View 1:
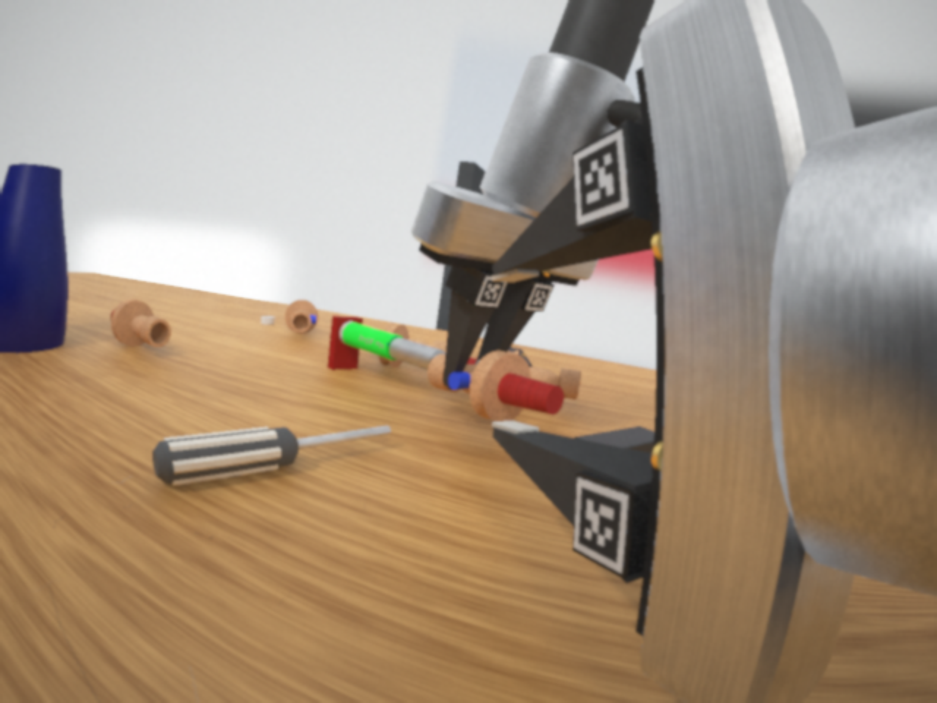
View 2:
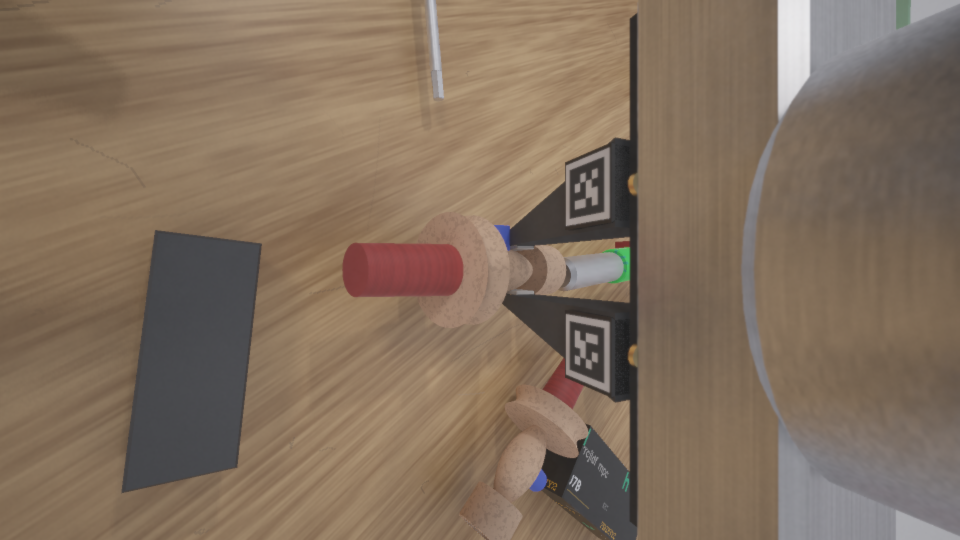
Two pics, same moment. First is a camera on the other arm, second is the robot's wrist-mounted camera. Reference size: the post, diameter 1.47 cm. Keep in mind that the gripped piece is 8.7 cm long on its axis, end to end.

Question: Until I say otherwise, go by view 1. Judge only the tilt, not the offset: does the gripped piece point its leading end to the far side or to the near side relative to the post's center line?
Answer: Far side
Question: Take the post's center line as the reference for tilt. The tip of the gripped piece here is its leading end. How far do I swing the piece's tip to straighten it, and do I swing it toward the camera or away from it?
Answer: 6°, toward the camera
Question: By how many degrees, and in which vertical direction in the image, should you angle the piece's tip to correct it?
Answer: 2° up
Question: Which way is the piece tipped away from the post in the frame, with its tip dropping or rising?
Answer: dropping
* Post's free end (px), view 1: [440, 361]
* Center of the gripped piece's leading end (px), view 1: [441, 371]
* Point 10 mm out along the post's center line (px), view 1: [451, 365]
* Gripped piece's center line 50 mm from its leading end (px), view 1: [500, 386]
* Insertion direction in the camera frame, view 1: [-0.73, -0.20, 0.66]
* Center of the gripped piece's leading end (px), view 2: [545, 270]
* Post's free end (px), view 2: [560, 274]
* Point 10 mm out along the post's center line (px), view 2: [545, 277]
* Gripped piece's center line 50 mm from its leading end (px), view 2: [459, 270]
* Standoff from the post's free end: 4.0 mm
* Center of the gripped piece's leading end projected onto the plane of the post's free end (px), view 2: [550, 269]
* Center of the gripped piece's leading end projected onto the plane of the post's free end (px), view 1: [436, 369]
